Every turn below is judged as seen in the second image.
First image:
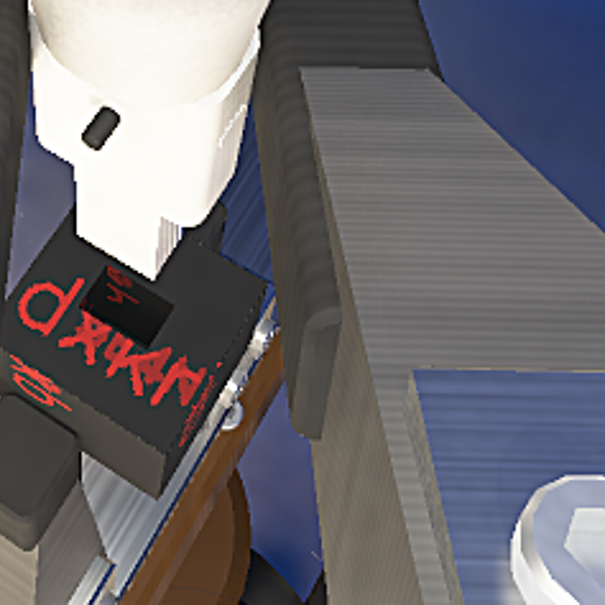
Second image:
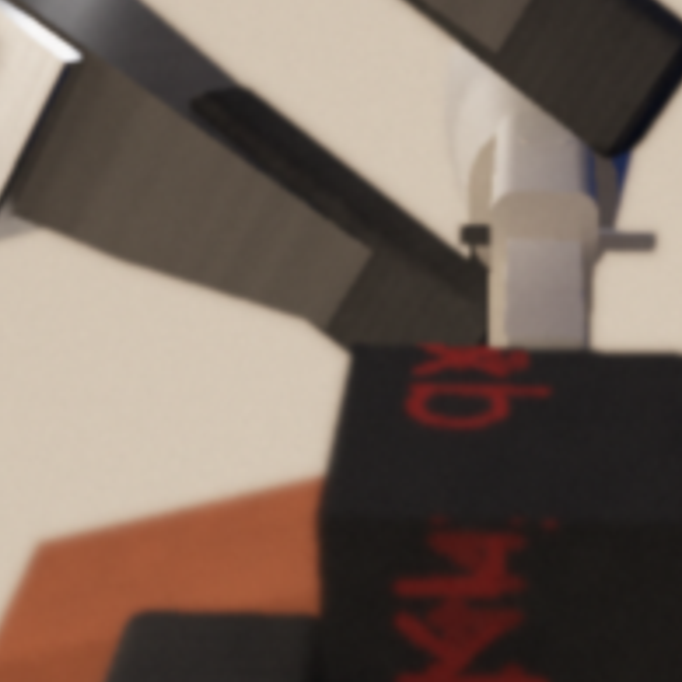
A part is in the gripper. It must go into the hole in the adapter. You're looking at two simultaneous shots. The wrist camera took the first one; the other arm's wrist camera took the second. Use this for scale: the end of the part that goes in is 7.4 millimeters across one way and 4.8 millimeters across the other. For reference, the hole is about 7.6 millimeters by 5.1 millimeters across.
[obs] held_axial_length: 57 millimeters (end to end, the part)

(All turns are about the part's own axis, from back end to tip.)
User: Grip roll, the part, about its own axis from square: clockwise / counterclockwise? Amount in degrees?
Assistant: counterclockwise, 31 deg
